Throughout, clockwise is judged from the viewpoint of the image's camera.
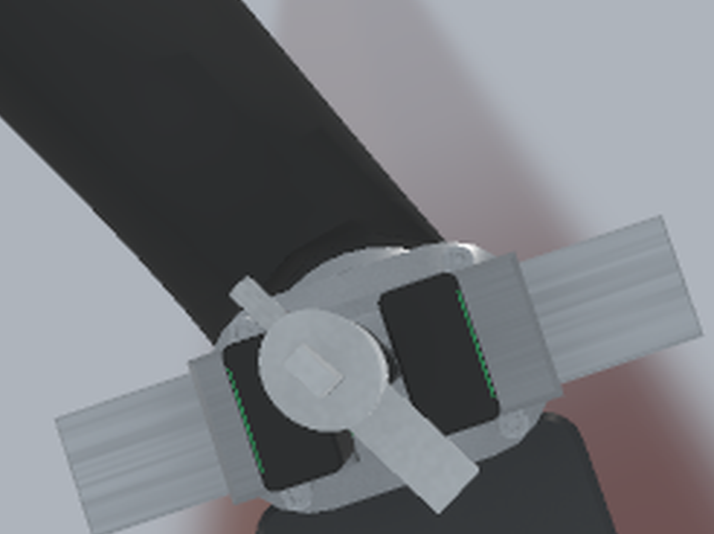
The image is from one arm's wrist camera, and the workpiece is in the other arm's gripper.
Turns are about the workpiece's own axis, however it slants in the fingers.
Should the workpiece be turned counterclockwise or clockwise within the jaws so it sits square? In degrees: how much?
28 deg clockwise

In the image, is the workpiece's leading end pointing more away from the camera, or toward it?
Toward
